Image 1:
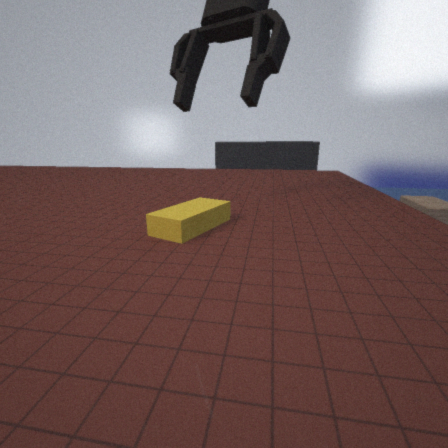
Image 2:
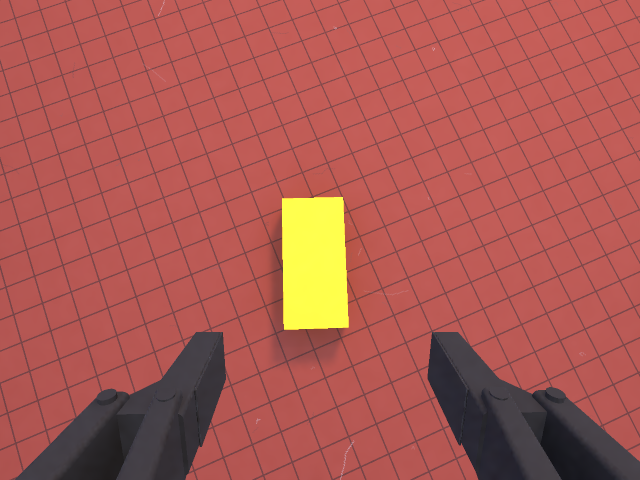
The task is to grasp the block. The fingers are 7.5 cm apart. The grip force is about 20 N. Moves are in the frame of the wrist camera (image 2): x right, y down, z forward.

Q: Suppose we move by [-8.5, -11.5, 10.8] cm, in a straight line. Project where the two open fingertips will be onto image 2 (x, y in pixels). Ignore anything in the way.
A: [137, 129] and [252, 130]

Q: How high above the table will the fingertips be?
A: 3.1 cm

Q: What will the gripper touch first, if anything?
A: Nothing

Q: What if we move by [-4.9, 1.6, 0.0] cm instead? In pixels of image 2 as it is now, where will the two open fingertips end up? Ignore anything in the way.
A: [91, 398] and [297, 397]

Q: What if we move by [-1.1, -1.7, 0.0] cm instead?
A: [193, 307] and [398, 308]

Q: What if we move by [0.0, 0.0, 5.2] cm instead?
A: [251, 323] and [399, 323]

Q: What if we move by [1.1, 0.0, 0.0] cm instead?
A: [254, 355] and [459, 355]

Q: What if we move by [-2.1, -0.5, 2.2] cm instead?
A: [187, 328] and [364, 328]

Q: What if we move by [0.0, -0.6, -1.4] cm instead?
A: [214, 351] and [441, 350]

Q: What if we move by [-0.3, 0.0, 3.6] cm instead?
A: [237, 331] and [399, 331]

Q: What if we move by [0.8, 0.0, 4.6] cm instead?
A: [266, 326] and [419, 326]
